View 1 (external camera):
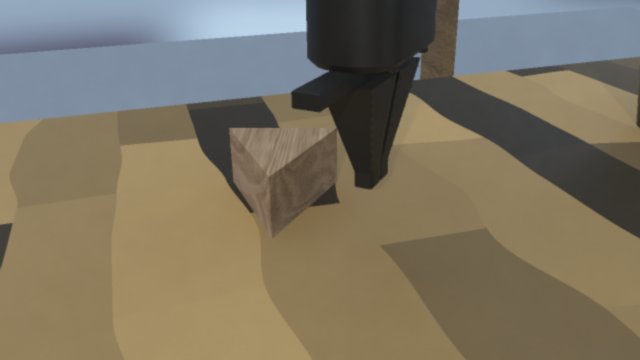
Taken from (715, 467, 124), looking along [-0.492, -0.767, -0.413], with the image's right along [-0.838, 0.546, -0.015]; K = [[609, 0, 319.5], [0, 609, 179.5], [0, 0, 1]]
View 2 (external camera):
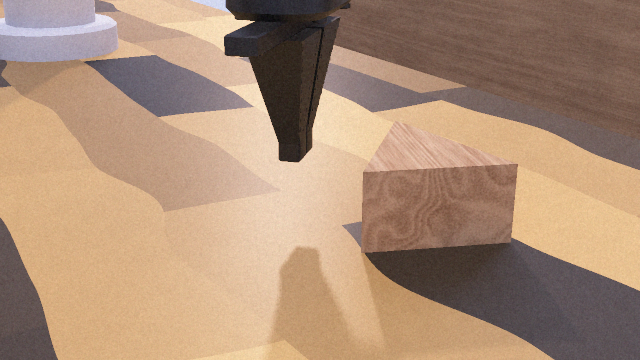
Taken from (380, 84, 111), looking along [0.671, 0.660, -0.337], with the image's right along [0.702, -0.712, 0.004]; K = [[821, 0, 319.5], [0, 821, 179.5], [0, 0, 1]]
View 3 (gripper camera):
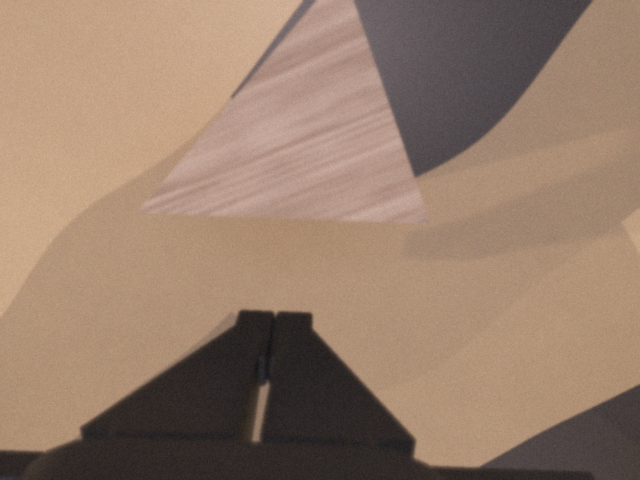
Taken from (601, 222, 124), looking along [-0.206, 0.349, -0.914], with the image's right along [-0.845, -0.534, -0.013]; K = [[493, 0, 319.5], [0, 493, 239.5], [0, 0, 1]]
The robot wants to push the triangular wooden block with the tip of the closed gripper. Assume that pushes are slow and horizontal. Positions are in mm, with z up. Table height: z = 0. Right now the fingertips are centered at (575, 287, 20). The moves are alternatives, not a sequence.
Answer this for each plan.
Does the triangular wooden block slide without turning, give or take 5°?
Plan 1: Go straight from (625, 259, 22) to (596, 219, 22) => No.
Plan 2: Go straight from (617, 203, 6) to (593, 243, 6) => No.
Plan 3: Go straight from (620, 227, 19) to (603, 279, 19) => No.
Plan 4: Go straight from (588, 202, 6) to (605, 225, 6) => No.
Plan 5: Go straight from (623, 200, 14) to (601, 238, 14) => No.
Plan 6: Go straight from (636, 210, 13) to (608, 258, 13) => No.
